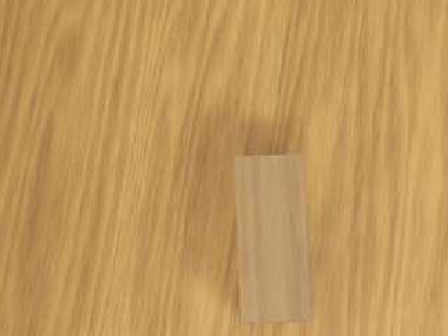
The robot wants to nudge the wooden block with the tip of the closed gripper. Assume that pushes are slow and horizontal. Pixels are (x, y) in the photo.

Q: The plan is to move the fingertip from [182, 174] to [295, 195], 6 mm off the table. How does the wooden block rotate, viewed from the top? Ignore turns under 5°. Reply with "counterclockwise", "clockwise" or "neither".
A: clockwise
